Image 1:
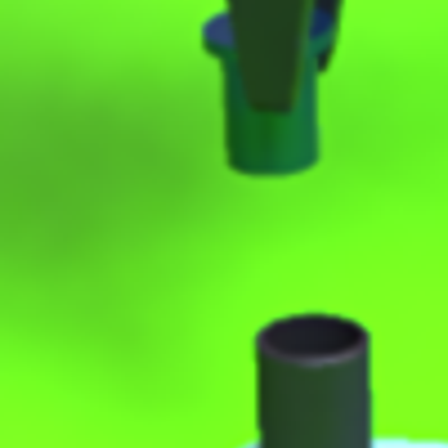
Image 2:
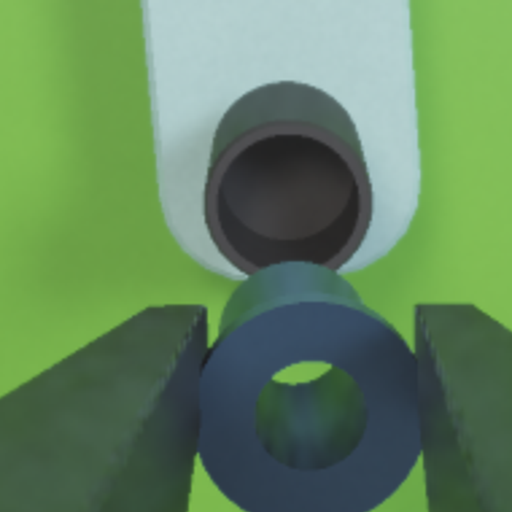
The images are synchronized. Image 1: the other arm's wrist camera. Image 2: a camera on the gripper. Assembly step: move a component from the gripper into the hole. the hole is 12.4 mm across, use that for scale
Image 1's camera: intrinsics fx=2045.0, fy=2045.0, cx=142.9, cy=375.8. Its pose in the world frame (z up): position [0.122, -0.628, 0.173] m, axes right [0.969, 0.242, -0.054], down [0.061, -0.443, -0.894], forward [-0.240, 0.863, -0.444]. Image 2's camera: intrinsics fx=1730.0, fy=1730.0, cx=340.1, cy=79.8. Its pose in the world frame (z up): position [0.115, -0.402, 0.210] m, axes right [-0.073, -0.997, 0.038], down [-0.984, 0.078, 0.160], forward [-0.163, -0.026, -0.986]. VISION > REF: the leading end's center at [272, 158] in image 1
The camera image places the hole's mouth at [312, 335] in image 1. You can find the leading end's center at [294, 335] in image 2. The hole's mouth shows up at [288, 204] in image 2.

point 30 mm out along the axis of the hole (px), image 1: [308, 106]
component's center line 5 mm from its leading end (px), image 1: [271, 119]
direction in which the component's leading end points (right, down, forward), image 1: [0.07, 0.87, 0.49]
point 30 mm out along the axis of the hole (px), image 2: [292, 303]
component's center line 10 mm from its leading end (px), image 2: [303, 381]
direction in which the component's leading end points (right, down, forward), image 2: [-0.09, -0.16, 0.98]
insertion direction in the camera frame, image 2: [-0.04, -0.16, 0.99]
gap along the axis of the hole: 23.3 mm
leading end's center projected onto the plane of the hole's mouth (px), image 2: [291, 254]
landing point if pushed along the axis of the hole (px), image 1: [277, 333]
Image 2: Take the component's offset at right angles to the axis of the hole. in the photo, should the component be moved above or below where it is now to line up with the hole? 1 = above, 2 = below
1
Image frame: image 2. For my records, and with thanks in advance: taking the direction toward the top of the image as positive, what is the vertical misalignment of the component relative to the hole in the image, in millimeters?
-4.5 mm
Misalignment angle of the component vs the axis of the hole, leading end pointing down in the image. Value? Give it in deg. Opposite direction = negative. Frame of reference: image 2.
0
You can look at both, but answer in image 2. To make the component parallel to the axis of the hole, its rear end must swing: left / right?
left
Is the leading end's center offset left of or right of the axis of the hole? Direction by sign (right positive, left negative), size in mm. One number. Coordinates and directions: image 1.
-4.4
